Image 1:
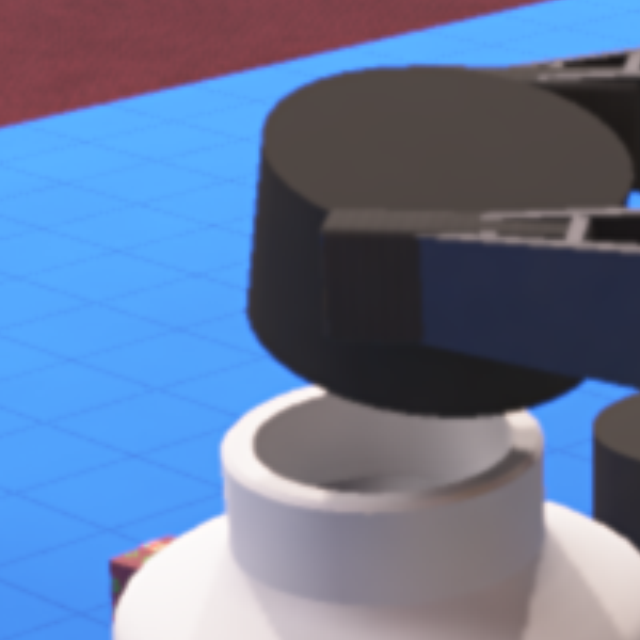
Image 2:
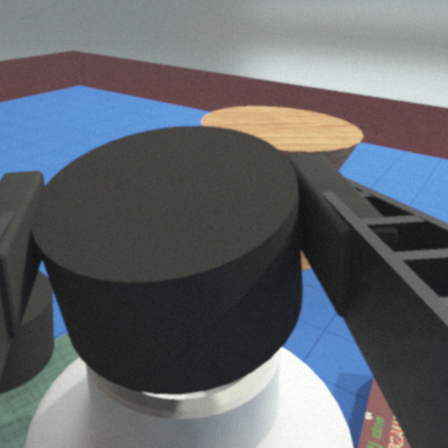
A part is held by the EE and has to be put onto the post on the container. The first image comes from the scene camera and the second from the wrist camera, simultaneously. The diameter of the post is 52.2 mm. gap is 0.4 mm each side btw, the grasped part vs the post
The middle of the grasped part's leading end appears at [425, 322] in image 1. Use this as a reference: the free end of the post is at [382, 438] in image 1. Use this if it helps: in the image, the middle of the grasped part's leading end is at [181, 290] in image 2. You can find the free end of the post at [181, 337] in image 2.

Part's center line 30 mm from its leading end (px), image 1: [447, 152]
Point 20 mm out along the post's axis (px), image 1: [377, 322]
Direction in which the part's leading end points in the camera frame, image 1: [-0.11, 0.78, 0.62]
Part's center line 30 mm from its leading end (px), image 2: [161, 188]
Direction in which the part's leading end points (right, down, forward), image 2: [0.17, 0.87, 0.47]
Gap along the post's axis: 20.1 mm
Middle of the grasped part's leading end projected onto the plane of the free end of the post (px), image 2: [184, 357]
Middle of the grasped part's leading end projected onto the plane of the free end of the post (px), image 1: [429, 439]
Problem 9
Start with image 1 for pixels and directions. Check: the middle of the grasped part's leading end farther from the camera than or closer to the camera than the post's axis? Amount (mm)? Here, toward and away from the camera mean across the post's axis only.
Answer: Closer, 1.1 mm
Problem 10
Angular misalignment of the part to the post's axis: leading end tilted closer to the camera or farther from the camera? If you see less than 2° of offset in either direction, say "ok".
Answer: Farther
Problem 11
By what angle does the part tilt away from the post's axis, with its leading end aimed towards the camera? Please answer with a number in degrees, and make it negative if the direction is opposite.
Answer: -8
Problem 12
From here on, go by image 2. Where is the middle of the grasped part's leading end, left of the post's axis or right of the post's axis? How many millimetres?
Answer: Right, 0.6 mm
